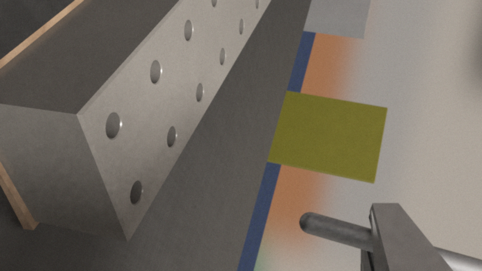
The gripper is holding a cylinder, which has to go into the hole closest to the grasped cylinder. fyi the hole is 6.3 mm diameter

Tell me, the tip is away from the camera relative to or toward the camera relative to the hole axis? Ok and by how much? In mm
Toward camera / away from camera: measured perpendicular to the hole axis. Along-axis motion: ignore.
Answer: 2.4 mm toward
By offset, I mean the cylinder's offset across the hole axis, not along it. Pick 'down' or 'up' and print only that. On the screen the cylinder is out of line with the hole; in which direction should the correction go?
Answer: down
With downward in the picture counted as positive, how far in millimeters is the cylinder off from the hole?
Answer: -0.7 mm
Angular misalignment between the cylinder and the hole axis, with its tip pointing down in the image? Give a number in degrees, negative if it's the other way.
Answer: -5
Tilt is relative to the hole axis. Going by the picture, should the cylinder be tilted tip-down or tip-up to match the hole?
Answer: tip-down
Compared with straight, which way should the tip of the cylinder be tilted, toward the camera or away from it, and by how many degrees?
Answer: Away from the camera, 3°
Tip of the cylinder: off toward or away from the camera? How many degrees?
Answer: Toward, 3°
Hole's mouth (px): x=136, y=192
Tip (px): x=299, y=219
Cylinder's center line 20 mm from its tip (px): x=386, y=244
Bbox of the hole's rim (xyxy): [130, 180, 142, 204]
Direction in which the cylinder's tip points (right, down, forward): [-0.94, -0.23, 0.24]
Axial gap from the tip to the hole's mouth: 44.0 mm
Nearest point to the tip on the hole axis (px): x=300, y=223
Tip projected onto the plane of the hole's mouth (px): x=133, y=189
